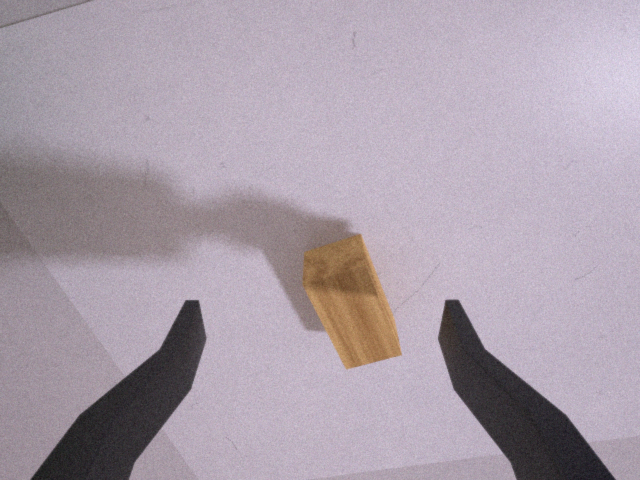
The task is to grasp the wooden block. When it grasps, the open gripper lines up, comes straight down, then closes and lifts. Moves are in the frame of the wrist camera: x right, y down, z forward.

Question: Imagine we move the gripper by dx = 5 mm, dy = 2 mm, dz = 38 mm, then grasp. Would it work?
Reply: Yes.
